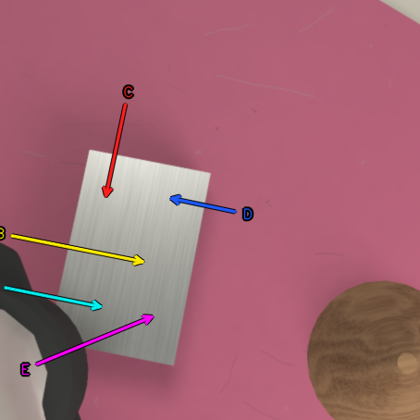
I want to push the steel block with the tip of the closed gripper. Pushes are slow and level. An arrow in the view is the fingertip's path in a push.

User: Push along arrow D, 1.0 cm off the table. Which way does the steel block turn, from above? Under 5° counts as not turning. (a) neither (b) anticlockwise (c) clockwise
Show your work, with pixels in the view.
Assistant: The push goes from [234, 211] to [171, 198].
In the view, it goes mostly left.
The center of mass is at [132, 258].
The push's line passes above the center of mass.
Pushing left, above the center of mass, turns it counterclockwise.
Answer: b
